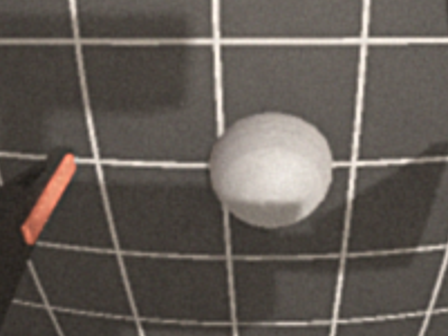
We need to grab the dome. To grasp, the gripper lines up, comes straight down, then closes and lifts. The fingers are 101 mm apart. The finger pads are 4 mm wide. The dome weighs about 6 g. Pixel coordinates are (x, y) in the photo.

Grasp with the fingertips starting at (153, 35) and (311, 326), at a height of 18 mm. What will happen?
The fingers miss it, and close on air.
